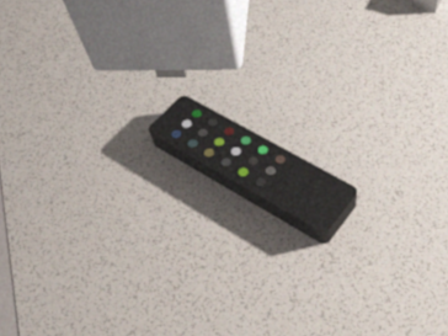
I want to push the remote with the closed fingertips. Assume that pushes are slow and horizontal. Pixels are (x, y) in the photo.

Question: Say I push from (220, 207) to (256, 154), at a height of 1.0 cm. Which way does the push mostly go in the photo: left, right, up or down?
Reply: up

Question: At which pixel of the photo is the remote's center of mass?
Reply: (250, 165)

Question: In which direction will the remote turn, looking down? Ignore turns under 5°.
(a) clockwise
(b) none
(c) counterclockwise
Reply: b
